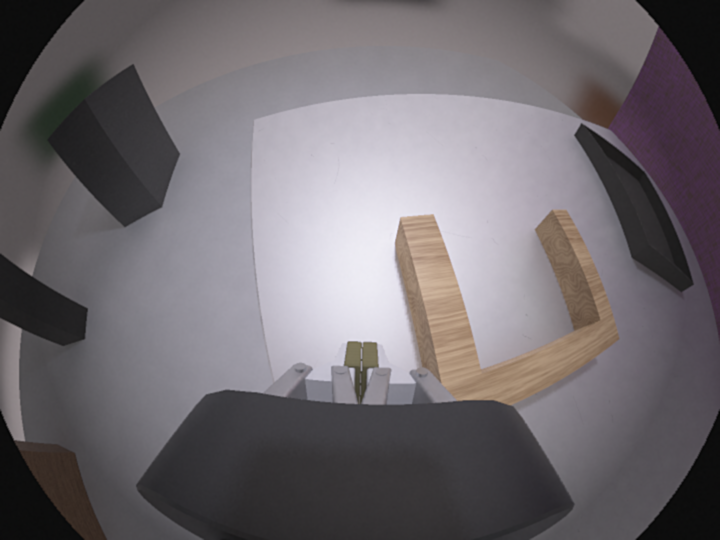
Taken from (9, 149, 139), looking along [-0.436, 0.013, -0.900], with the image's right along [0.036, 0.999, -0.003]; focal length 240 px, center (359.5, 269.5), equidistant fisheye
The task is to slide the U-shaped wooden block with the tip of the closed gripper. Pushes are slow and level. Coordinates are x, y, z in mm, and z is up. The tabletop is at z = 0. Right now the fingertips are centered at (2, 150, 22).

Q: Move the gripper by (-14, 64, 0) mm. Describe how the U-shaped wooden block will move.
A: It slides along with almost no turn.

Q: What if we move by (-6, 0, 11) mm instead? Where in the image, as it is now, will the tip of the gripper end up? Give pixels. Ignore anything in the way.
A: (360, 349)

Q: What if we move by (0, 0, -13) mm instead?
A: (361, 365)
